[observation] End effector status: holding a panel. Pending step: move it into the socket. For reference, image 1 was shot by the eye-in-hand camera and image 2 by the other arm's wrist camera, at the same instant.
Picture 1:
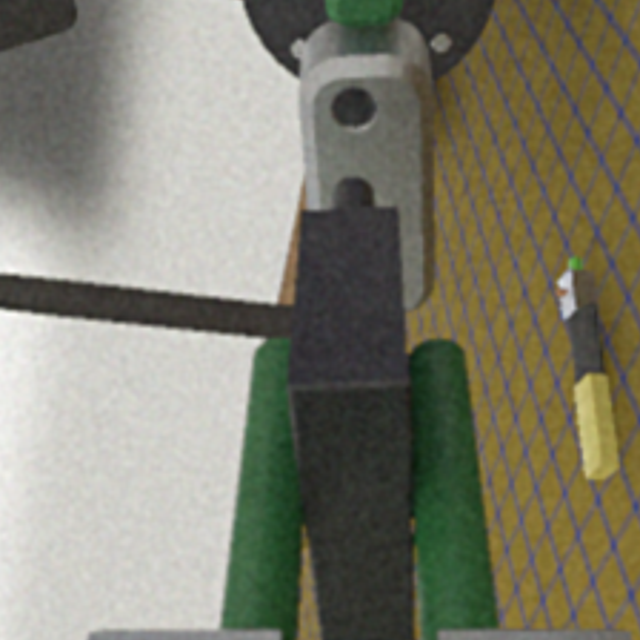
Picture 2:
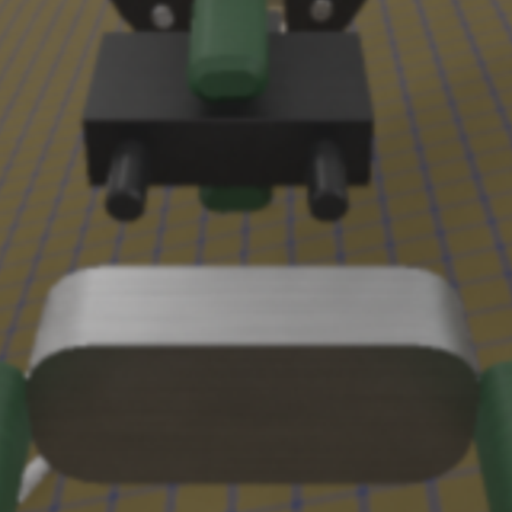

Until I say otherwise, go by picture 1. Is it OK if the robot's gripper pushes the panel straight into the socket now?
Yes. It's lined up and straight, so slide it straight in.
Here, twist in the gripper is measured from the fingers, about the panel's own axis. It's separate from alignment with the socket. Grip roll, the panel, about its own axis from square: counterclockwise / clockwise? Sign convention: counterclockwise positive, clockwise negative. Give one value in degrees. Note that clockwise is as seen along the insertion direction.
2.9
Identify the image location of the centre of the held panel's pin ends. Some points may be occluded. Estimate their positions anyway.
[358, 277]
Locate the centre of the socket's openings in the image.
[359, 188]
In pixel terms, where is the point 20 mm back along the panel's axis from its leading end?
[358, 367]
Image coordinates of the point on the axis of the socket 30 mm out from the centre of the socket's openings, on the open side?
[359, 298]
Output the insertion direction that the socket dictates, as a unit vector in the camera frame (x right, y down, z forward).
[0.00, -0.63, 0.78]
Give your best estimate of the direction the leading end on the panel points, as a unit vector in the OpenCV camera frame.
[0.00, -0.62, 0.78]
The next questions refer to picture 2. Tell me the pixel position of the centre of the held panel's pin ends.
[226, 207]
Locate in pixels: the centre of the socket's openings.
[225, 315]
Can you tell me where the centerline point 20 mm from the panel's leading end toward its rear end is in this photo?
[229, 140]
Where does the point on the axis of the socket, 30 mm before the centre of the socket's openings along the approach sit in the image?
[229, 191]
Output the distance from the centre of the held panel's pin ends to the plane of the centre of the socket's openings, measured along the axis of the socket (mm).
25.5
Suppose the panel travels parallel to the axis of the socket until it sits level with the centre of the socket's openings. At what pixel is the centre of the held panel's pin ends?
[223, 315]
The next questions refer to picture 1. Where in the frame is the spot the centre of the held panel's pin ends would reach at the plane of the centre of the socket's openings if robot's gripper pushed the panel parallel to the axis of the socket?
[358, 187]
